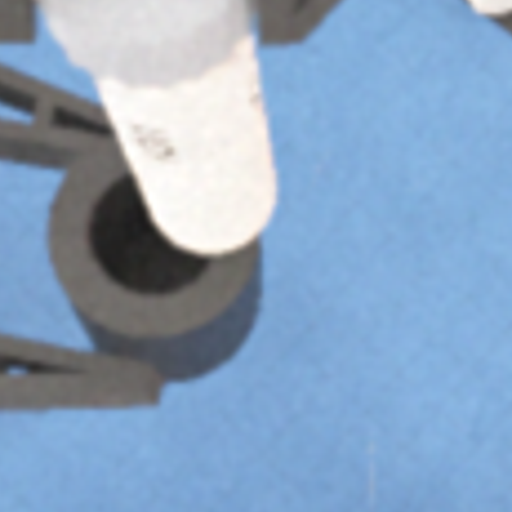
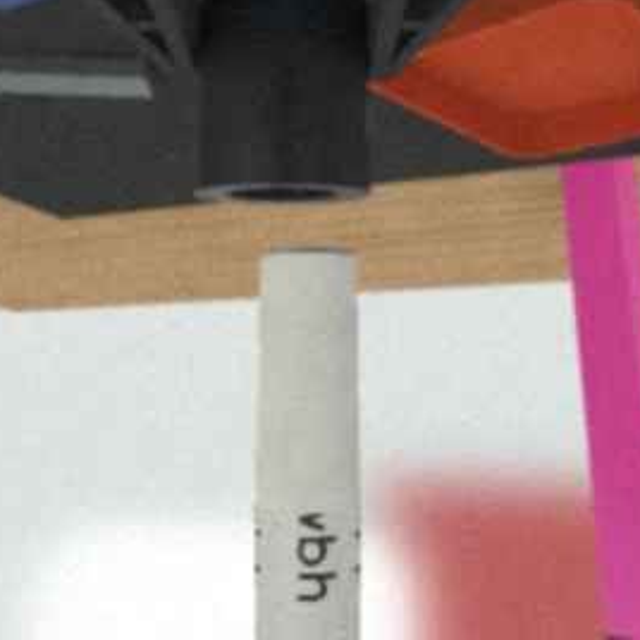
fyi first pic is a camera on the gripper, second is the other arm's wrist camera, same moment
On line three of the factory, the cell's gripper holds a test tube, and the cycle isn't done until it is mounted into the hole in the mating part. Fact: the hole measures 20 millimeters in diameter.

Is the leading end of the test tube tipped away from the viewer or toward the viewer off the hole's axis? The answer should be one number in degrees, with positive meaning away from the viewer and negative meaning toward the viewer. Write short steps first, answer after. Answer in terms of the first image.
Leading end at [212, 191]
50 mm back along its center line: [178, 73]
If it were straight, that would be at [199, 76]
The difference has a component of 6.2 px away from the viewer
At about 7.82 px/mm, that's 6.2 / 7.82 = 0.8 mm
Its rear end leans asin(0.8 / 50) = 1° that way, so its leading end points toward the viewer
=> -1
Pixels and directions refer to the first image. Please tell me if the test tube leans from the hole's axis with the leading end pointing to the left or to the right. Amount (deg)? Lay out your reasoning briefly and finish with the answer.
Leading end at [212, 191]
50 mm back along its center line: [178, 73]
If it were straight, that would be at [199, 76]
The difference has a component of 20.8 px to the left
At about 8.32 px/mm, that's 20.8 / 8.32 = 2.5 mm
Its rear end leans asin(2.5 / 50) = 3° that way, so its leading end points to the right
=> 3 degrees right
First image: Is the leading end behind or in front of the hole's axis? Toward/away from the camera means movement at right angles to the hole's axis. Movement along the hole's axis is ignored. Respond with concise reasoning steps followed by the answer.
The first image: leading end at [212, 191], hole at [153, 228]
The second image: leading end at [308, 252], hole at [282, 195]
Let g be the gap along the axis, d the offset away from the first image's camera, and s the offset to the right in the first image
s ≈ 9.8 mm
In the first image it looks 3.0 mm out along the axis: 0.26 g + 0.96 d - 0.07 s = 3.0
In the second image it looks 10.9 mm out along the axis: 0.99 g - 0.05 d + 0.11 s = 10.9
Solving: g = 10.0 mm, d = 1.1 mm
=> Behind
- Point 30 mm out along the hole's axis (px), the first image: [139, 172]
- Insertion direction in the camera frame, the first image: [0.03, 0.40, 0.91]
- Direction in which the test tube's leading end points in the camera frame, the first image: [0.08, 0.41, 0.91]
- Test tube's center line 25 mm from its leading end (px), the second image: [308, 391]
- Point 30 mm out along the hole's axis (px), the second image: [281, 365]
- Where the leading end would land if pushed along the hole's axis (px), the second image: [308, 200]
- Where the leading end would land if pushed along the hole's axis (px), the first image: [214, 209]
